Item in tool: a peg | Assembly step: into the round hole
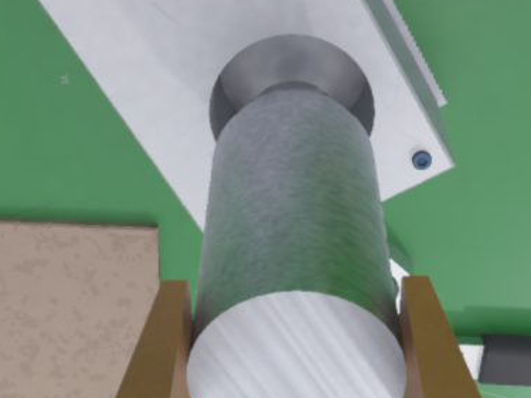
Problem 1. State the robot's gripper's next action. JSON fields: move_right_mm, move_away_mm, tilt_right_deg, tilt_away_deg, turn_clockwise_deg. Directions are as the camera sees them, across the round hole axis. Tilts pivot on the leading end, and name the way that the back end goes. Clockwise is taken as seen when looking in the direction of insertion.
{"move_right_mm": -0.3, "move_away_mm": -1.8, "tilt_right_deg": -1, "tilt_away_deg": -3, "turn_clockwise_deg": 0}

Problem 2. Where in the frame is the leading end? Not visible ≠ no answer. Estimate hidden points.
[292, 123]

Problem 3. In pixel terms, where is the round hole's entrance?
[291, 114]

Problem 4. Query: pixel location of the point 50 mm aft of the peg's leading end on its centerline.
[294, 253]

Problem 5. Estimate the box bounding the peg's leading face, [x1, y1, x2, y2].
[246, 81, 338, 164]

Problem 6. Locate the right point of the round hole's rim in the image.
[374, 116]

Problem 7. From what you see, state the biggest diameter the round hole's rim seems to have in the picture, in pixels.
166 px

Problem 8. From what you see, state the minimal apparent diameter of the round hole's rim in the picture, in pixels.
154 px

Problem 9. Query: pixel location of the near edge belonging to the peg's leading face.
[293, 80]

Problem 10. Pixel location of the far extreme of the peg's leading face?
[291, 164]

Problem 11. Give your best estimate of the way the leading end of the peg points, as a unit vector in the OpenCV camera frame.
[0.04, -0.57, 0.82]

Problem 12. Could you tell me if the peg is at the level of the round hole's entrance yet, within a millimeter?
yes

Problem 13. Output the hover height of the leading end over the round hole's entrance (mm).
0.6 mm

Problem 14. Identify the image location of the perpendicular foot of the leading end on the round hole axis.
[291, 115]

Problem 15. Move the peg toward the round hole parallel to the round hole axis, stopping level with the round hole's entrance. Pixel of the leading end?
[292, 122]
